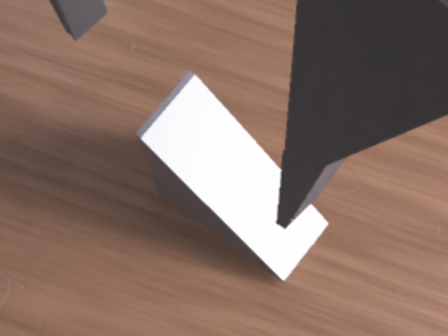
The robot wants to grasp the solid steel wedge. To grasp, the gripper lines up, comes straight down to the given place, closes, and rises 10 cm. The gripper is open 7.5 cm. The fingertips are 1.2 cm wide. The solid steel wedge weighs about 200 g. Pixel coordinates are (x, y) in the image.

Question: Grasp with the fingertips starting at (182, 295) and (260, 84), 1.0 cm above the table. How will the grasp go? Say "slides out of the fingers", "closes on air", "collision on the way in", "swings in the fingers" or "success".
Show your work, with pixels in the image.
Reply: Way in: clear.
The fingers overlap it by 2.1 cm from their tips.
Width at the pads: 2.8 cm
Once gripped, the pads press on it about 5° from head-on.
Weight: about 200 g
Center of mass: (221, 178), 0.1 cm horizontally from the middle of where it's gripped
The pads can hold that.
Answer: success
